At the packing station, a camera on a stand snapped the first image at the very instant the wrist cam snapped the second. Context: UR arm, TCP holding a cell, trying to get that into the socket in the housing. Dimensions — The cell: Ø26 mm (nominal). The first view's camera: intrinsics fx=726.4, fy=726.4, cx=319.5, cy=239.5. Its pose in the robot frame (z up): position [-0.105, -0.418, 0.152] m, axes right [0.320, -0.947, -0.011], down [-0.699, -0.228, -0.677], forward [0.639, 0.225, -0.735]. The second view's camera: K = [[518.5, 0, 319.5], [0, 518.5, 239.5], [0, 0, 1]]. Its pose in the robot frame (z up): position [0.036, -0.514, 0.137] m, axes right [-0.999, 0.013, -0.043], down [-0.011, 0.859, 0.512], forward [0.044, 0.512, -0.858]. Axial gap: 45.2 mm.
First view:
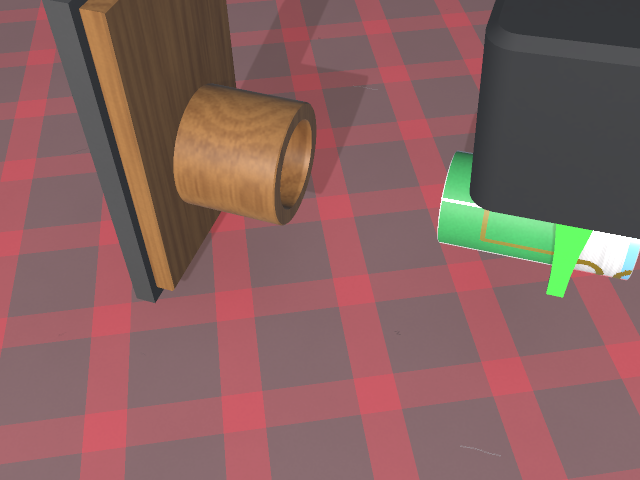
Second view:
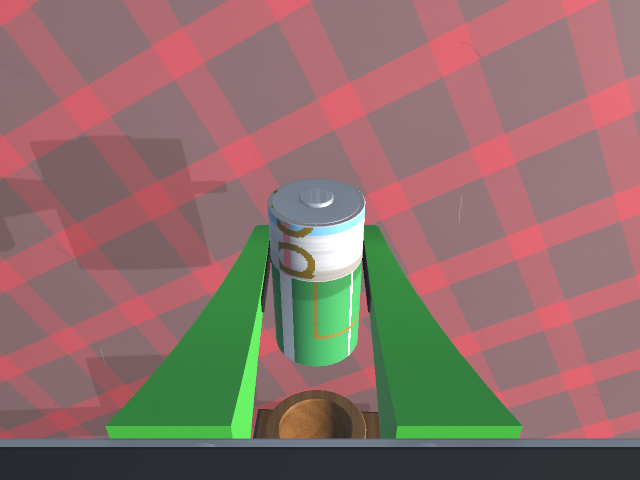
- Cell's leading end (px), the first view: [447, 196]
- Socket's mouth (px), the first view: [296, 164]
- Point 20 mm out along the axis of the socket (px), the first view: [361, 179]
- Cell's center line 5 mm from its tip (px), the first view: [465, 199]
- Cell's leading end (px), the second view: [317, 336]
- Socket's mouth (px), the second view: [315, 427]
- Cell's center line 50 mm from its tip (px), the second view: [316, 199]
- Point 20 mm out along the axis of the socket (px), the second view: [314, 388]
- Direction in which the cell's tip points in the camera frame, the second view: [0.00, 0.83, 0.56]
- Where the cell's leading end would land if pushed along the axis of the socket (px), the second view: [319, 431]
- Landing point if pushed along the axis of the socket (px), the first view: [295, 163]
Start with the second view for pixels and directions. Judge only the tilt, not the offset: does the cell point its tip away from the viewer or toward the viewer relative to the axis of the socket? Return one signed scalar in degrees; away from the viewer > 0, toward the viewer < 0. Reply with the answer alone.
+3
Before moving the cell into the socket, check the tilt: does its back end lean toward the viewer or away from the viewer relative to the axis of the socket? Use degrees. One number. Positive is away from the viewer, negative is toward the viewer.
-3
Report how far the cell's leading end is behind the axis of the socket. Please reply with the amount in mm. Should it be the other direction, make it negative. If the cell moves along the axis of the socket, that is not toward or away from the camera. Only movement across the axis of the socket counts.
-2
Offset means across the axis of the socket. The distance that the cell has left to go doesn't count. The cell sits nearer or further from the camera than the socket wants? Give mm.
Nearer, 2 mm.
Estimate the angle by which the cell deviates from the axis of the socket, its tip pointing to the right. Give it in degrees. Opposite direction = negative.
-1
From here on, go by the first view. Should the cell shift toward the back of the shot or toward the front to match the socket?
Toward the back
